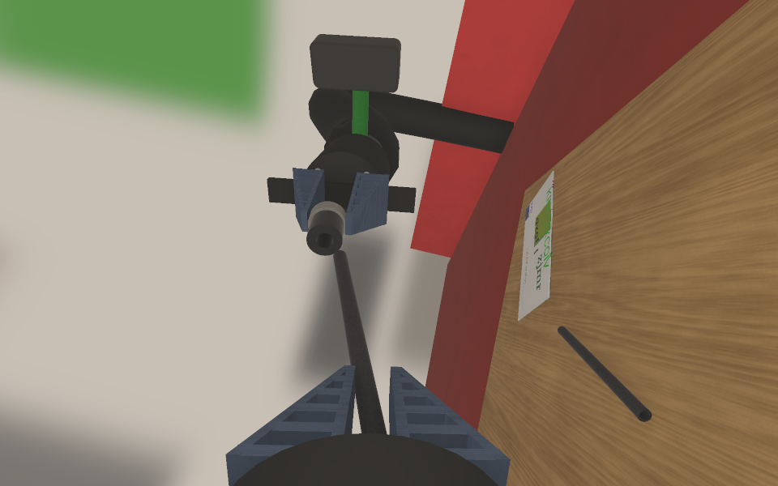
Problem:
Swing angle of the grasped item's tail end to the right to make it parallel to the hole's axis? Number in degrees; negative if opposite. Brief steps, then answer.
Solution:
Leading end at [339, 256]
50 mm back along its center line: [351, 318]
If it were straight, that would be at [334, 318]
The difference has a component of 17.5 px to the right
At about 2.52 px/mm, that's 17.5 / 2.52 = 6.9 mm
Its tail end leans asin(6.9 / 50) = 8° that way, so its leading end points to the left
So: -8

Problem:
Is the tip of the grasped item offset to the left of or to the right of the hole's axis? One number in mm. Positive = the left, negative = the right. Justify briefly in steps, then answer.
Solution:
Leading end at [339, 256], hole at [324, 240]
Gap along the axis ≈ 11.5 mm
Pushed straight in, it lands at [340, 245]
Its miss has a component of 16.9 px to the right
Scale that way ≈ 1.87 px/mm
Offset = 16.9 / 1.87 = 9.0 mm
So: -9.0

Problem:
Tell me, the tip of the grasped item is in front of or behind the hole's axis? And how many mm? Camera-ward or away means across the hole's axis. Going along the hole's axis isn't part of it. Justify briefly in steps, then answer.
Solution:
Leading end at [339, 256], hole at [324, 240]
Gap along the axis ≈ 11.5 mm
Pushed straight in, it lands at [340, 245]
Its miss has a component of 2.9 px away from the viewer
Scale that way ≈ 1.63 px/mm
Offset = 2.9 / 1.63 = 1.8 mm
So: behind, 1.8 mm
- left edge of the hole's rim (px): [315, 239]
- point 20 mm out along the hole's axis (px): [321, 259]
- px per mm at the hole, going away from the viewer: 1.6
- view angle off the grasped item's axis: 30°
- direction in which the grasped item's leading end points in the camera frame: [-0.21, -0.46, 0.86]
